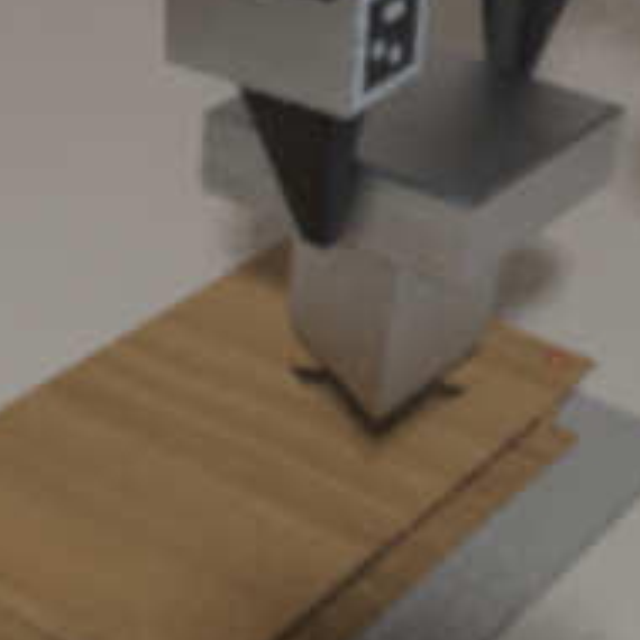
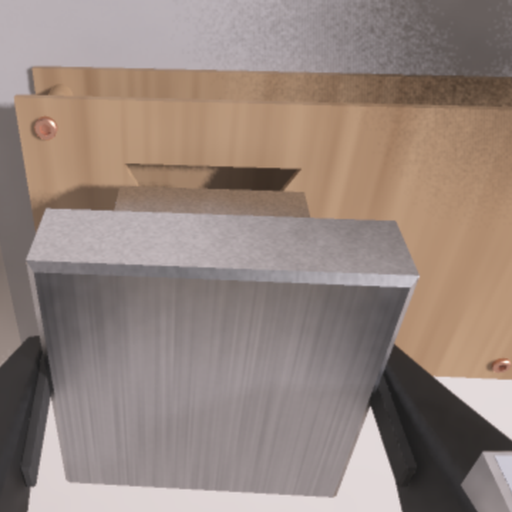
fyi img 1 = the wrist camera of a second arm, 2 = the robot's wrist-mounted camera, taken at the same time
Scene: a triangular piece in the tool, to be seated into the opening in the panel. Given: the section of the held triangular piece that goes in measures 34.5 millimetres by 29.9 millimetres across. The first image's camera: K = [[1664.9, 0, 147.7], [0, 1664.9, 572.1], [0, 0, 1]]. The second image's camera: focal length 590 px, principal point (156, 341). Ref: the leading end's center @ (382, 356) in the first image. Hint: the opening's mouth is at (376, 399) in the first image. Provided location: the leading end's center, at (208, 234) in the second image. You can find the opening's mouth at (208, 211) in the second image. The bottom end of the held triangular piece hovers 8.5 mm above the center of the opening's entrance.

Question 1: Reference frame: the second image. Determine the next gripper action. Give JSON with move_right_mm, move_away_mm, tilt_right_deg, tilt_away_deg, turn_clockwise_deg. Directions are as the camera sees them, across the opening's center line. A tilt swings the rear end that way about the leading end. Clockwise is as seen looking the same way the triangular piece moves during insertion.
{"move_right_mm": 0.0, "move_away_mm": -0.1, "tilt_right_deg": 0, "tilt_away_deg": 0, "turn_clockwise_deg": 0}
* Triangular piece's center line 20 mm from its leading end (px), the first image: (397, 250)
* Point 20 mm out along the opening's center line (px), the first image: (391, 297)
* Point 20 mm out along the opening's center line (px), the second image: (208, 267)
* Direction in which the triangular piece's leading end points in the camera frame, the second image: [0.07, -0.68, 0.73]
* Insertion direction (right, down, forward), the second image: [0.06, -0.68, 0.73]
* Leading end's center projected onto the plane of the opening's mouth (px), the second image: (208, 212)
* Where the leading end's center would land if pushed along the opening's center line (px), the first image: (376, 399)
